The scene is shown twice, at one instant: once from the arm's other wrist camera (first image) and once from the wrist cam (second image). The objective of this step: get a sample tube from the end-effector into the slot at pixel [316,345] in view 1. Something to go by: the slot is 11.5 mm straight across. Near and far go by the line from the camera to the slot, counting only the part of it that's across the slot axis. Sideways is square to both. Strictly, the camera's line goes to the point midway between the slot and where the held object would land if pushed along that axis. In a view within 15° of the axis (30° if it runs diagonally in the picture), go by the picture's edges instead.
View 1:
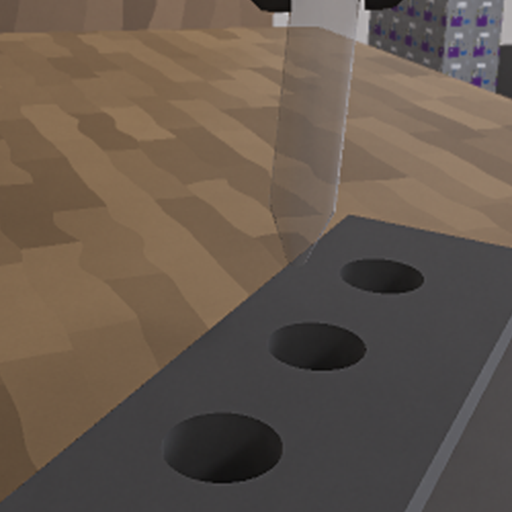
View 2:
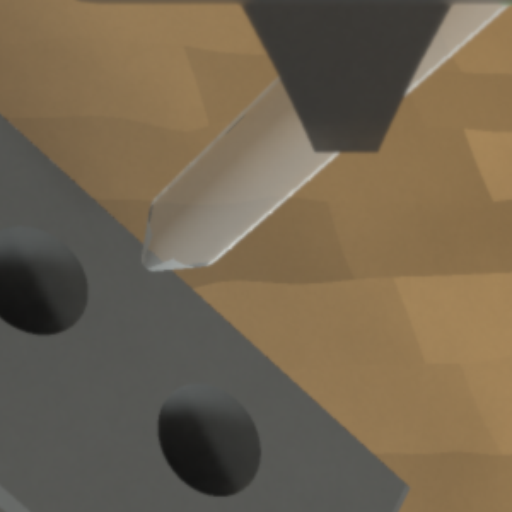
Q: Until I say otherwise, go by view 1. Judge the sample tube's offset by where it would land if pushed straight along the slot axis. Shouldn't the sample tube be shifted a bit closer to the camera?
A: Yes
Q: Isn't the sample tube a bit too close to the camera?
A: No
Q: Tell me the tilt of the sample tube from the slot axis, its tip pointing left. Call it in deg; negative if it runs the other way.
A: 3
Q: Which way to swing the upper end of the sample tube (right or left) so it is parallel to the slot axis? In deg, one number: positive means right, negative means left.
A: -3
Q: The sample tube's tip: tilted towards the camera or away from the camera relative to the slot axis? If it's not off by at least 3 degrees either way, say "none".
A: none
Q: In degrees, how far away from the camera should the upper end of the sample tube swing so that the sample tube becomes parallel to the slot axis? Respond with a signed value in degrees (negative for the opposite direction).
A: 1
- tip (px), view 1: [295, 263]
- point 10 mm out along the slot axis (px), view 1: [322, 263]
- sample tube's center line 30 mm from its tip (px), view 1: [322, 24]
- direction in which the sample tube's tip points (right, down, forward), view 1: [-0.11, 0.98, 0.17]
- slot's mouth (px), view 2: [33, 279]
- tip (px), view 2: [150, 261]
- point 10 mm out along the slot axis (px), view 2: [81, 229]
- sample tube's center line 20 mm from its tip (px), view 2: [258, 161]
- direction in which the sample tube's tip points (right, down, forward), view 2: [-0.56, 0.50, 0.67]
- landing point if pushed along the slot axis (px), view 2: [120, 290]
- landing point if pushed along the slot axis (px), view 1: [292, 310]
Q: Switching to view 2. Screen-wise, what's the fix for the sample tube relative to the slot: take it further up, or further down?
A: Take it further up on the screen.
